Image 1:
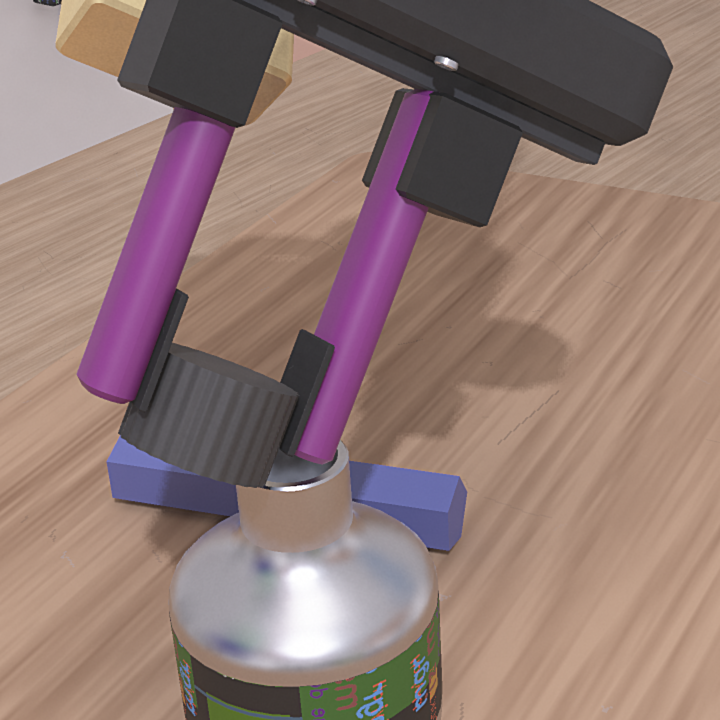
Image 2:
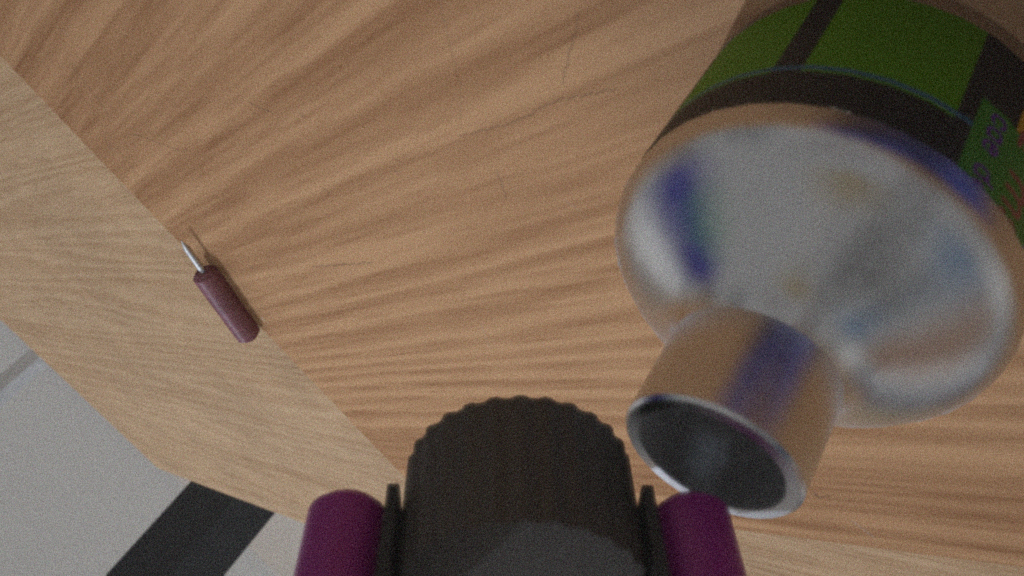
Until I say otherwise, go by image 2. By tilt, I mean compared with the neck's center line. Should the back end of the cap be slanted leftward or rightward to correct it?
It should be slanted leftward.

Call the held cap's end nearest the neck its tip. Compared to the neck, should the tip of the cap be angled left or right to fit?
Right.

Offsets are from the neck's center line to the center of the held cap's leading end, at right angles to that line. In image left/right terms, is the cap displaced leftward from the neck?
Yes

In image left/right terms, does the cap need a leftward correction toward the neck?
No

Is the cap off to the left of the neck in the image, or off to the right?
It's off to the left.

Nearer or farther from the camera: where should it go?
nearer

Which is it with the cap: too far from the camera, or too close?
Too far from the camera, 13 mm.

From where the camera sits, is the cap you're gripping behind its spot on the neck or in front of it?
Behind

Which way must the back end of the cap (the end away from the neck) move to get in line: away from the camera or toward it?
Away from the camera

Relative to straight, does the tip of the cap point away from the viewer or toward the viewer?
away

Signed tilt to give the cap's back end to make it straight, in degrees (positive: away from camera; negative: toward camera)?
+21°
